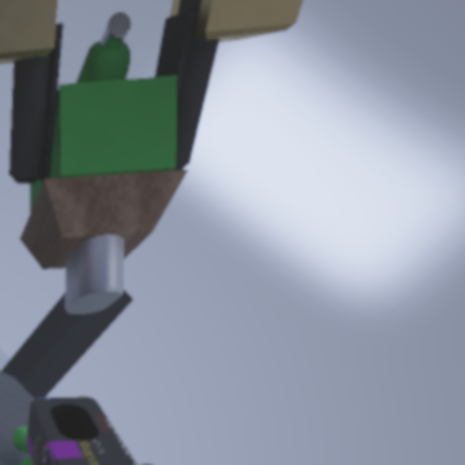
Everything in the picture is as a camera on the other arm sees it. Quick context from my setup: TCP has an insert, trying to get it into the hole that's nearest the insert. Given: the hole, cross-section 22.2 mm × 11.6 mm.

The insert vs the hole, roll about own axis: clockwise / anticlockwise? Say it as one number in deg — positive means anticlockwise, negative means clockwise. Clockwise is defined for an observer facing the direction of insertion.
-1

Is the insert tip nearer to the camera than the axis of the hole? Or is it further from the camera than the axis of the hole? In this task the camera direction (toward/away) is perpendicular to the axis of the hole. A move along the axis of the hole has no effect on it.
Further

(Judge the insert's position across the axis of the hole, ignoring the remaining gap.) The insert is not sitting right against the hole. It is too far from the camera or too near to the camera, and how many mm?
Too far from the camera, by 2 mm.

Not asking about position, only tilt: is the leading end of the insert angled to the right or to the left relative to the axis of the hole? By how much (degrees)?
11° right

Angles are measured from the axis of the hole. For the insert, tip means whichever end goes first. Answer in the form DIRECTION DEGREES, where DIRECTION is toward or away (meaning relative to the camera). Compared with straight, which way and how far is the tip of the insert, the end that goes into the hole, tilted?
toward 30

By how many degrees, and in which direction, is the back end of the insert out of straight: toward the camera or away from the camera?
30°, away from the camera
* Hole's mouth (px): (73, 421)
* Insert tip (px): (92, 303)
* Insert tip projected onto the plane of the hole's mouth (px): (71, 417)
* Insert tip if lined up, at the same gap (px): (95, 306)
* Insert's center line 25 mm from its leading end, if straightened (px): (113, 191)
